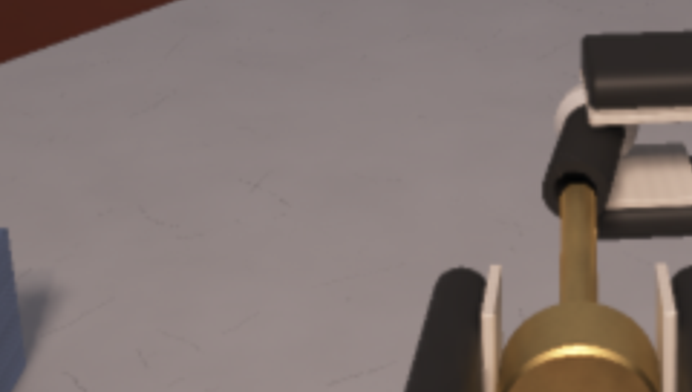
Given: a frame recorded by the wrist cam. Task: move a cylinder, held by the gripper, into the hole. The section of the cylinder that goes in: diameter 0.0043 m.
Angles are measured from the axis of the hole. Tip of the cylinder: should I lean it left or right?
Right.
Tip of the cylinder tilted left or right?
Left
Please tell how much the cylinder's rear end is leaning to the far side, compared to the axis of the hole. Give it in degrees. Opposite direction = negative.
-5
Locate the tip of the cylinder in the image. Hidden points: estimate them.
[578, 199]
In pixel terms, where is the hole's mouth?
[575, 192]
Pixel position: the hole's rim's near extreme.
[580, 173]
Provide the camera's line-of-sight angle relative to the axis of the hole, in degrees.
28
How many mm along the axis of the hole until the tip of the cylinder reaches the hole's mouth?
1.9 mm
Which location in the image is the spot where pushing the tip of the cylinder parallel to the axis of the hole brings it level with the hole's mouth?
[580, 192]
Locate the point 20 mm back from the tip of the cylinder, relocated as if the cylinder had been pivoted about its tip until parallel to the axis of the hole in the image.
[553, 278]
